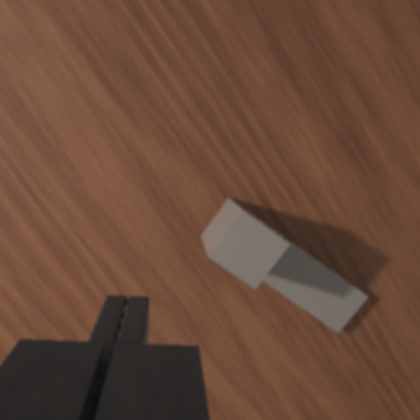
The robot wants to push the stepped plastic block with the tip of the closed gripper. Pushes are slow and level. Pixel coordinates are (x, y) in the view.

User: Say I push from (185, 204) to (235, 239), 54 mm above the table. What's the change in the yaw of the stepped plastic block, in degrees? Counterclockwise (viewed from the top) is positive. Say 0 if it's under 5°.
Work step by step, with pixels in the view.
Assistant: In the view, it goes mostly right.
The center of mass is at (259, 251). Projected to the push's height, it's at (269, 263).
The push's line passes through the center of mass.
Pushing right, through the center of mass, slides it with almost no turn.
Answer: 0
